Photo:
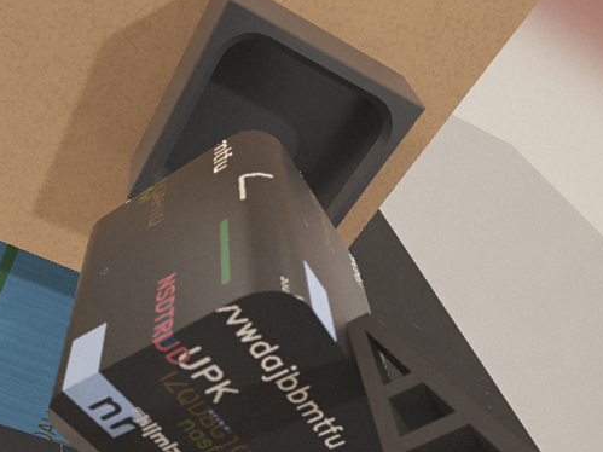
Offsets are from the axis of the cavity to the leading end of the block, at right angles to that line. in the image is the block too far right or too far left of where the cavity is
too far left

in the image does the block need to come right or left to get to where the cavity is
right

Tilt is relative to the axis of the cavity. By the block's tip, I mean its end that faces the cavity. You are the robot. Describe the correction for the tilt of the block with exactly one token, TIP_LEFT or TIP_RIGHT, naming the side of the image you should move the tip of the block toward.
TIP_LEFT

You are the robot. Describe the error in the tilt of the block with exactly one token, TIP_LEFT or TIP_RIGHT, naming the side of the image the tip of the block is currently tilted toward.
TIP_RIGHT

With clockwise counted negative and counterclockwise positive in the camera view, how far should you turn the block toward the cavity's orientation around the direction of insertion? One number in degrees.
+28°

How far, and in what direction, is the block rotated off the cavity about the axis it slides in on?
28 degrees clockwise
